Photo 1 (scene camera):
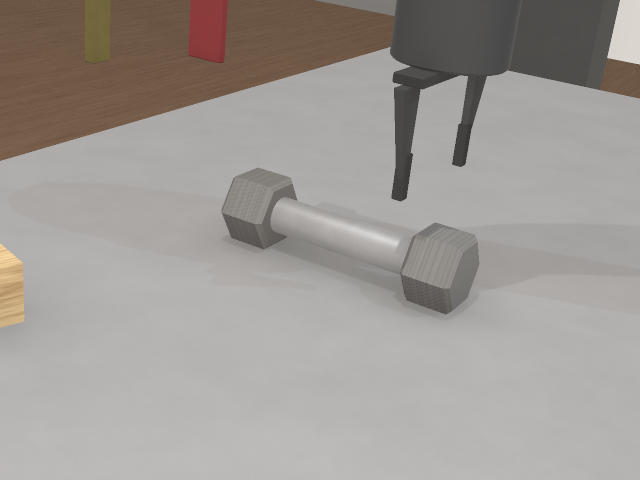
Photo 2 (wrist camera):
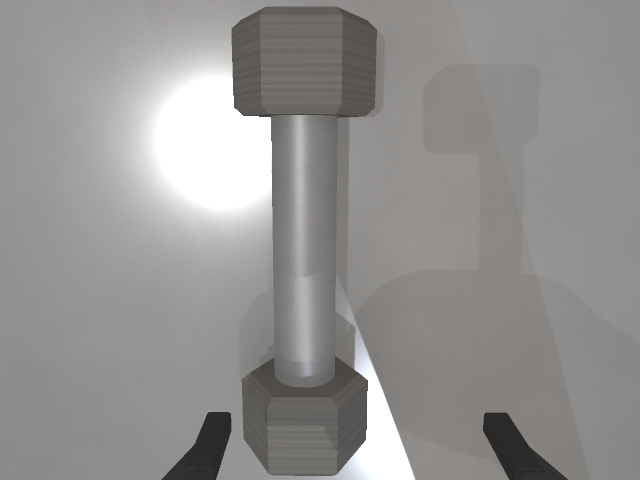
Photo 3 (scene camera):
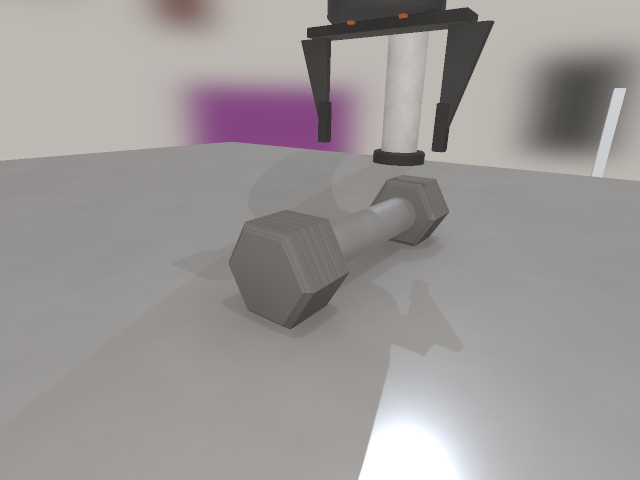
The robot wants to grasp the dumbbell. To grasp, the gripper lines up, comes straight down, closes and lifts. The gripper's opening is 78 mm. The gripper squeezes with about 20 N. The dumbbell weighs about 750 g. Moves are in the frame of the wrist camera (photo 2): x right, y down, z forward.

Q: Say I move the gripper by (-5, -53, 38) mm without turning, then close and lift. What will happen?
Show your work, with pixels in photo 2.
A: Open fingertips: (235, 250) and (437, 249)
Their height above the table: 19 mm
Way in: clear.
The fingers overlap it by 15 mm from their tips.
Width at the pads: 23 mm
Once gripped, the pads press on it head-on.
Weight: about 750 g
Center of mass: (304, 251), 1 mm horizontally from the middle of where it's gripped
The pads can hold that.
Answer: It's held firmly, and lifts cleanly.

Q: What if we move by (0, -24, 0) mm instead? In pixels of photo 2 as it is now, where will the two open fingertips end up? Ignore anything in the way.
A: (231, 343) and (482, 343)

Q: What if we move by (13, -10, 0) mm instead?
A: (273, 389) and (525, 389)

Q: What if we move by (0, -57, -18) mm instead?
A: (220, 236) and (503, 236)
